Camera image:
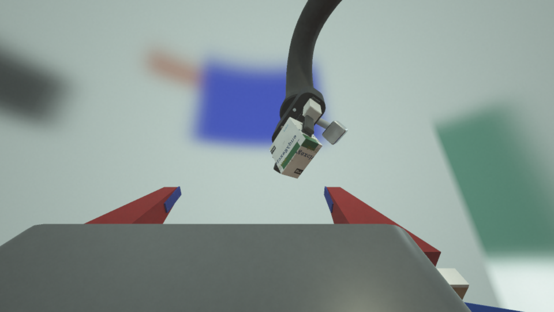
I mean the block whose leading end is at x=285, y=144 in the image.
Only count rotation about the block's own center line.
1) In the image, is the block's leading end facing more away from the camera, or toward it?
Toward
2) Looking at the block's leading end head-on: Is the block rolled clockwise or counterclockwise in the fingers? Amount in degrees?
4.6 deg counterclockwise
